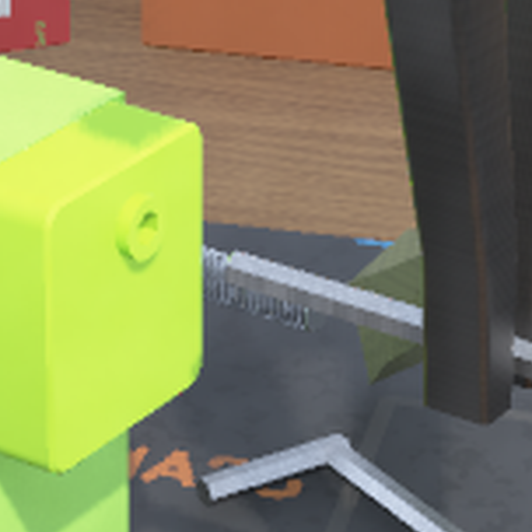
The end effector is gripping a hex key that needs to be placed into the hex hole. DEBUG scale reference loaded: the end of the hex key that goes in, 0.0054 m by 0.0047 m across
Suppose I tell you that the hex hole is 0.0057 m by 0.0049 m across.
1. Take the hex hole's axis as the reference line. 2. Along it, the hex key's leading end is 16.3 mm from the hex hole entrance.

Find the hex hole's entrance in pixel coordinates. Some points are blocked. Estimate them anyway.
(147, 228)
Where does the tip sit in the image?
(232, 267)
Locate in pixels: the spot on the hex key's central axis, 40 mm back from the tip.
(473, 342)
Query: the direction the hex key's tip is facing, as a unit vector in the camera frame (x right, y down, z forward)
[-0.81, -0.25, 0.53]
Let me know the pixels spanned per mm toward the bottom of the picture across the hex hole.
6.8
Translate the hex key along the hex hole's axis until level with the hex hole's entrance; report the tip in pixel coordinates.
(140, 238)
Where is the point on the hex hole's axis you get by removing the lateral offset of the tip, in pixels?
(239, 257)
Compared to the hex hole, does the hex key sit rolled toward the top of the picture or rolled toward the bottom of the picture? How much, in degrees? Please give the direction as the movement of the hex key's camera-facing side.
Unclear from this view: probably between 19° up and 23° down. I'd look again from closer, or from another side.
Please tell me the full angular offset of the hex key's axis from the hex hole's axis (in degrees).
0°
